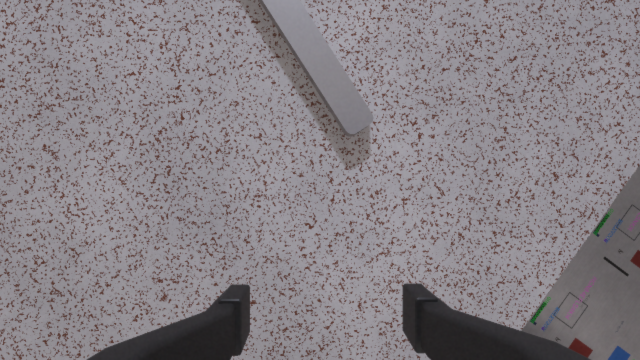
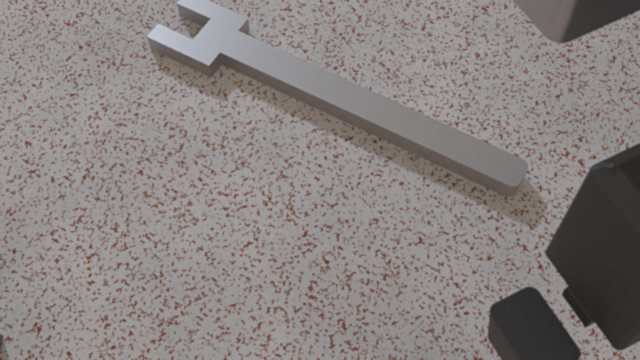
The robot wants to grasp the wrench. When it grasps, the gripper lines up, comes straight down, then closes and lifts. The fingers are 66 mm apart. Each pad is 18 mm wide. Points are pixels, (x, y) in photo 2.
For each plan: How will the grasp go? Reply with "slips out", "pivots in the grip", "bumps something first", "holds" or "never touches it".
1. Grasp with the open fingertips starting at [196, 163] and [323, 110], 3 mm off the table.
bumps something first
